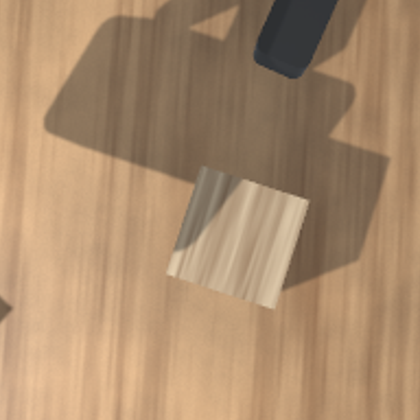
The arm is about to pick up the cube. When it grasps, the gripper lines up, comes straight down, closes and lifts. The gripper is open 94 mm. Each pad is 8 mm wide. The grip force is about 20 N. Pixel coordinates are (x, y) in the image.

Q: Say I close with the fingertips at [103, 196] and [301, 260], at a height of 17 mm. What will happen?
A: It's held firmly, and lifts cleanly.
